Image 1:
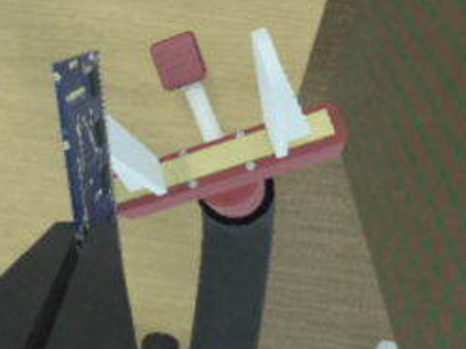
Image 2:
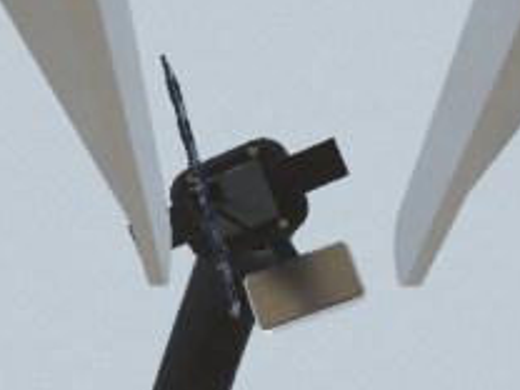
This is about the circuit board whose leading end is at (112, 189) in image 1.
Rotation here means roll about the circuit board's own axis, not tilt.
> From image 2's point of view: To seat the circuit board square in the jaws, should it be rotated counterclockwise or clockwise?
Counterclockwise
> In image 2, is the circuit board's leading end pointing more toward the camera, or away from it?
Toward
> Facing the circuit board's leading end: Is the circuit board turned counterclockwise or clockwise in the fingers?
Clockwise
